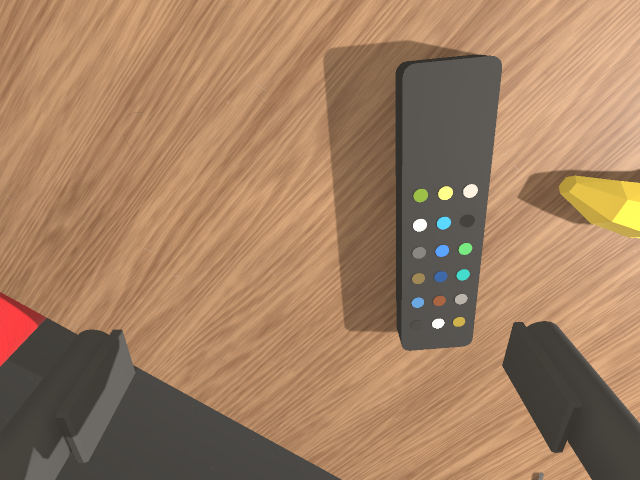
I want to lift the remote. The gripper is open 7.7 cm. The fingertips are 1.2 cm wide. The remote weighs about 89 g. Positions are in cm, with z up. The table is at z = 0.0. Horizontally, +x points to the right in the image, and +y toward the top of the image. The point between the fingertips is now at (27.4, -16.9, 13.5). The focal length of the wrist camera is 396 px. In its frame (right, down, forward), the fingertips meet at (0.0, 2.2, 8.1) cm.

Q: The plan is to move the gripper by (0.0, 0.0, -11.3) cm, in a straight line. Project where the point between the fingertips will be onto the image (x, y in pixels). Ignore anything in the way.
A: (316, 175)

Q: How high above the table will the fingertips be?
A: 2.2 cm

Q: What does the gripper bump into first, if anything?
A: Nothing
